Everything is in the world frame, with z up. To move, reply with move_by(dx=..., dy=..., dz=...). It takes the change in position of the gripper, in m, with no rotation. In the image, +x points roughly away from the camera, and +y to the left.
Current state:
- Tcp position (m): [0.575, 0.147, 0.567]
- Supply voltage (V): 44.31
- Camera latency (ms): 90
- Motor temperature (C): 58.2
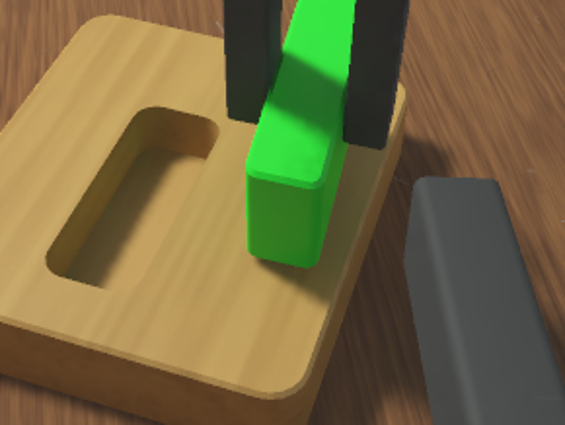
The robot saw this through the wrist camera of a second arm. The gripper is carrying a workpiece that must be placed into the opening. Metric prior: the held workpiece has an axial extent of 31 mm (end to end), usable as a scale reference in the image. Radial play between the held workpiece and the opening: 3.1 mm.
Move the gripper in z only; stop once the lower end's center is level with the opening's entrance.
move_by(dx=0.000, dy=0.000, dz=-0.006)
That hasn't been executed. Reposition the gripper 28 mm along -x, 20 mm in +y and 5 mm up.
move_by(dx=-0.028, dy=0.020, dz=0.005)
